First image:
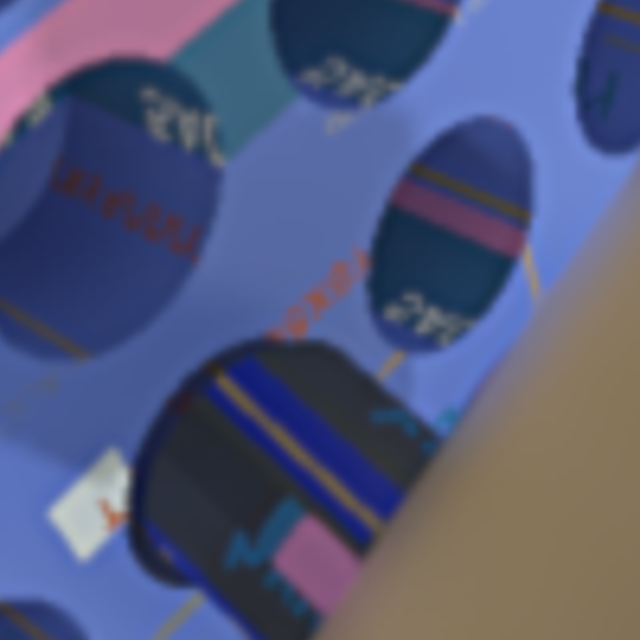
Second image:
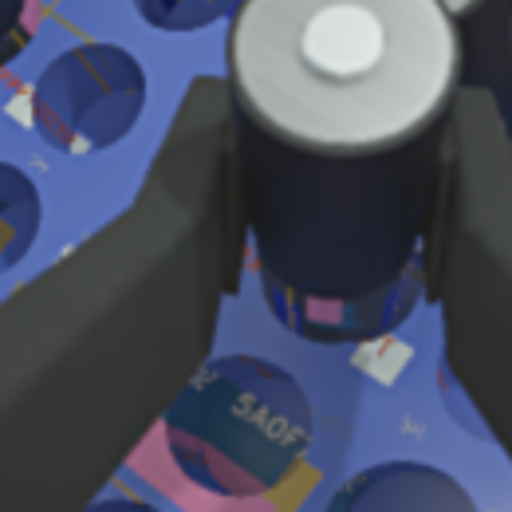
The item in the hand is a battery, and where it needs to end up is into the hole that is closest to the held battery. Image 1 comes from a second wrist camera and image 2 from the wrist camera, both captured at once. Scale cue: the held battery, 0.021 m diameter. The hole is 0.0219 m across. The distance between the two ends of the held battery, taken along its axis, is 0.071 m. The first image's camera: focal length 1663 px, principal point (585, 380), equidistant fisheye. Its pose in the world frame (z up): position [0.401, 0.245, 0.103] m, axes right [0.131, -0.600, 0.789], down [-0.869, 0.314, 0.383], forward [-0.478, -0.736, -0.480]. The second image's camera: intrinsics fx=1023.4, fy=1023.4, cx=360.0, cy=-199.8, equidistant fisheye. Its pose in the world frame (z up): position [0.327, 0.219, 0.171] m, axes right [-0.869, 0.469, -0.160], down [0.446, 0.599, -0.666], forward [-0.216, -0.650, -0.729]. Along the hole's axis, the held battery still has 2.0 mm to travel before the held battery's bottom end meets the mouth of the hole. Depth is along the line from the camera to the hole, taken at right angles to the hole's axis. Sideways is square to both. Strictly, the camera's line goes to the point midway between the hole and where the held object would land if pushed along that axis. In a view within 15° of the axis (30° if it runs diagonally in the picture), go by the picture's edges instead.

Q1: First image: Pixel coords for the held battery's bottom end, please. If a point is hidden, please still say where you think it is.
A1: (251, 449)
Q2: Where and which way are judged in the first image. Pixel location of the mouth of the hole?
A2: (230, 465)
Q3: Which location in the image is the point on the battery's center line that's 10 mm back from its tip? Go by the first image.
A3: (333, 526)
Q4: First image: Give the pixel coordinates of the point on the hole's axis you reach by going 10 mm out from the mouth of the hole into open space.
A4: (319, 520)
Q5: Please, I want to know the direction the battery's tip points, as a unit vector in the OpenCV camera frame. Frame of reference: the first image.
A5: [-0.71, -0.56, 0.44]
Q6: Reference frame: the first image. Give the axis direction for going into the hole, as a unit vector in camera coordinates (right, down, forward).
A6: [-0.79, -0.38, 0.48]
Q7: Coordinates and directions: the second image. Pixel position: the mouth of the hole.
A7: (350, 275)
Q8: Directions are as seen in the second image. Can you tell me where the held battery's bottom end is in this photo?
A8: (332, 277)
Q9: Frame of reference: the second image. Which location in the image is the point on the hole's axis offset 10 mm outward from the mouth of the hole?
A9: (338, 257)
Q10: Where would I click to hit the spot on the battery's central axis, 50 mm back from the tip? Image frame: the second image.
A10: (339, 140)
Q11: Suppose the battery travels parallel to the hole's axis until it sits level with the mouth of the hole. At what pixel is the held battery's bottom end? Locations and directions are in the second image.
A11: (335, 281)
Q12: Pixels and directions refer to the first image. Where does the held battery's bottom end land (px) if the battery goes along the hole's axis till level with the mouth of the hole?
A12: (234, 438)
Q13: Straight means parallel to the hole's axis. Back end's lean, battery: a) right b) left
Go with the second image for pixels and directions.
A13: a
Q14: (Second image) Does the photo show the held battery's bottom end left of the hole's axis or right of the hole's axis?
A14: Left
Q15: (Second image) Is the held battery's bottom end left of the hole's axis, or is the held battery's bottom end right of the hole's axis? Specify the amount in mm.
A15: Left, 2.4 mm
